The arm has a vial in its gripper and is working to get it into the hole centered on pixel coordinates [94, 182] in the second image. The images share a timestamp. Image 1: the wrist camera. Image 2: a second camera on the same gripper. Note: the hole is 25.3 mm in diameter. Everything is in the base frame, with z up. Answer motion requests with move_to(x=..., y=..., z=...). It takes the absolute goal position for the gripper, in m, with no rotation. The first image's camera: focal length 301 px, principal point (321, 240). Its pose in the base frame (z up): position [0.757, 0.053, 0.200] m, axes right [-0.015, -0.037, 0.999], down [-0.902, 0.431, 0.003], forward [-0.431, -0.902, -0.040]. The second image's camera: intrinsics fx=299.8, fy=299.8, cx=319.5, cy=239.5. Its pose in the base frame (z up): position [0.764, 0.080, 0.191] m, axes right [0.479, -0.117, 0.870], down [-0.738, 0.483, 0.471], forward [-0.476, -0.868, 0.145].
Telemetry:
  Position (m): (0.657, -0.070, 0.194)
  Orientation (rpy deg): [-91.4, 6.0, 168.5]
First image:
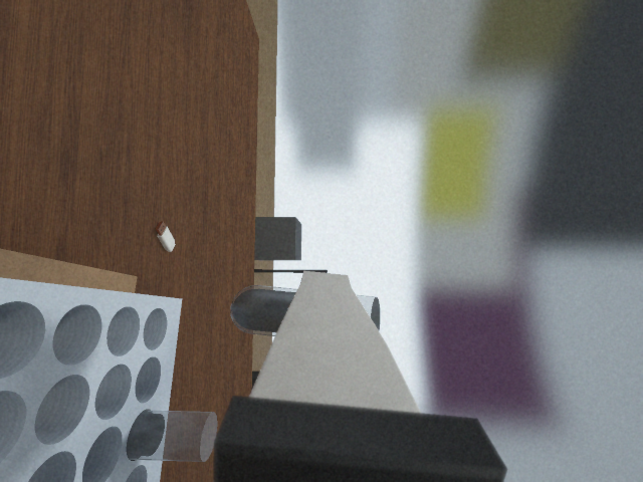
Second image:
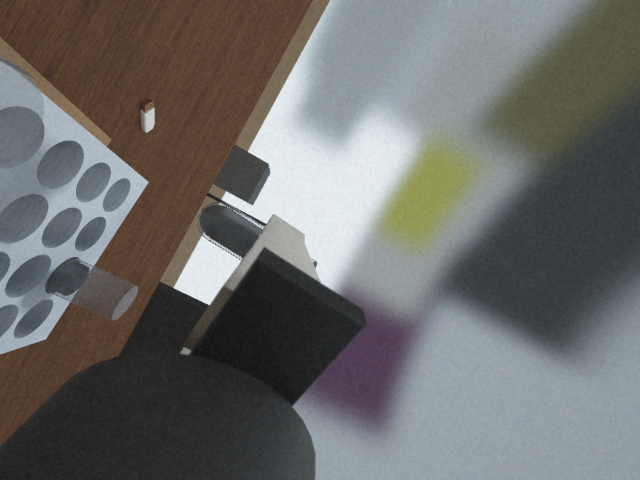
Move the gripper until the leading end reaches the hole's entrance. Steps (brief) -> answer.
Now at (0.657, -0.070, 0.194)
Move by (-0.016, 0.001, -0.059)
x: 0.657 - 0.016 = 0.641
y: -0.070 + 0.001 = -0.069
z: 0.194 - 0.059 = 0.135
Answer: move_to(x=0.641, y=-0.069, z=0.135)
